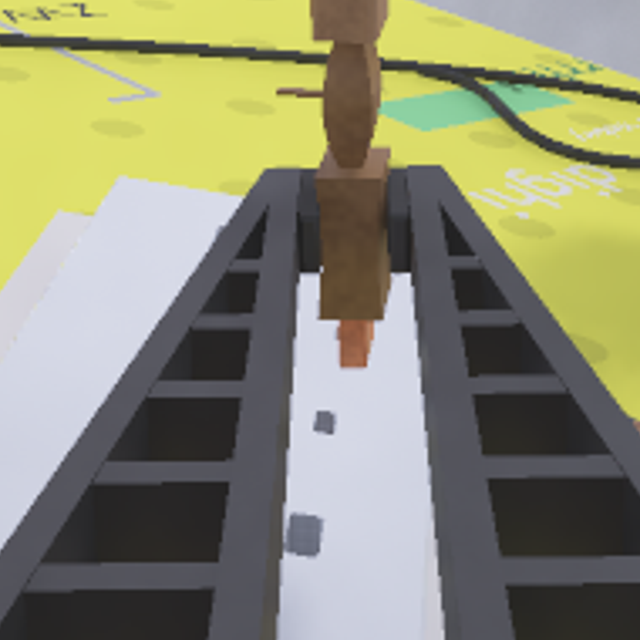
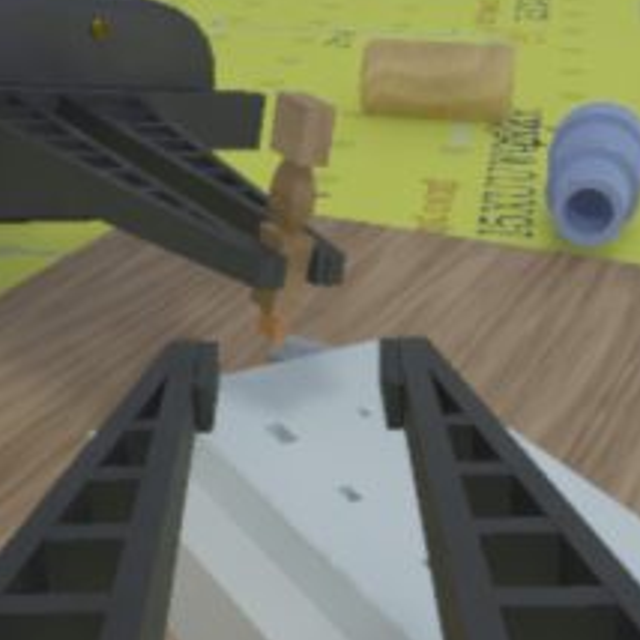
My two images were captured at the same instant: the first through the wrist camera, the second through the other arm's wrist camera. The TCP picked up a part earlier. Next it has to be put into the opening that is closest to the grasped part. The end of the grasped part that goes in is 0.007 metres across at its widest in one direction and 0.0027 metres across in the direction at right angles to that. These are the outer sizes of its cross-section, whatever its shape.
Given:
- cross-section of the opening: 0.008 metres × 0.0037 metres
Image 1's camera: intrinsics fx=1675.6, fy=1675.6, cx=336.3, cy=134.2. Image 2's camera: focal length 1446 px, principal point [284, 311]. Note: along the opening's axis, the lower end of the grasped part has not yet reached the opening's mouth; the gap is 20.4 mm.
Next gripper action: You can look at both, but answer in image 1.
Tilt the part's upper end 10° right, pivoting on its tip. Twist it 2° counterclockwise, as seen from its upper end. Move the part 2.2 mm left and 0.8 mm toward the camera. Then slide it straight in.
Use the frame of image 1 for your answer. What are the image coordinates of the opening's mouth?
[303, 534]
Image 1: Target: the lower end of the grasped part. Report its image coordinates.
[356, 354]
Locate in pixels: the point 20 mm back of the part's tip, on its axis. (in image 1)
[353, 161]
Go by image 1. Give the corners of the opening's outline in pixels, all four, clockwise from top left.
[290, 511], [324, 517], [317, 558], [281, 552]
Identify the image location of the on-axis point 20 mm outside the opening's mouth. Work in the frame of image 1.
[333, 357]
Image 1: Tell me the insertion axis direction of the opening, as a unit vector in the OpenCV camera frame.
[-0.15, 0.94, 0.30]
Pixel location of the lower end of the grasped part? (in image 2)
[271, 337]
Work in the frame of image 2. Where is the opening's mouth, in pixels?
[281, 433]
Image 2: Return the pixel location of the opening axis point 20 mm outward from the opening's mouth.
[280, 335]
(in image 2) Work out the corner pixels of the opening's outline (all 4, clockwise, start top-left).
[262, 426], [279, 422], [299, 440], [282, 444]
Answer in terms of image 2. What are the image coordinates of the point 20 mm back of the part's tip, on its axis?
[287, 230]
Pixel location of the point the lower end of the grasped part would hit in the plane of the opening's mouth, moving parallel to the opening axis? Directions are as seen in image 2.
[272, 437]
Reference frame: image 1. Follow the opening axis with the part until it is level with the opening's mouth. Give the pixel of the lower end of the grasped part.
[326, 534]
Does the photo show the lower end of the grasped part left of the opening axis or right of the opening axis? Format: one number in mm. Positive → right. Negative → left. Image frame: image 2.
-1.6
